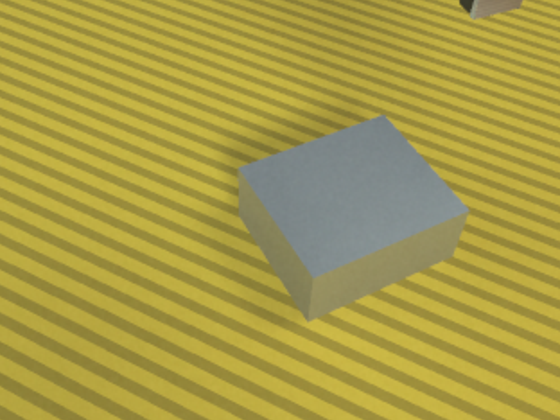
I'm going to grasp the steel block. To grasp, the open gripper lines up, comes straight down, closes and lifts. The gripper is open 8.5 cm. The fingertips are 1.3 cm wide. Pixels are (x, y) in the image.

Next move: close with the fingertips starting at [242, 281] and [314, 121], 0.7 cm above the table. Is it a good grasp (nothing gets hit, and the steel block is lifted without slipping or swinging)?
No
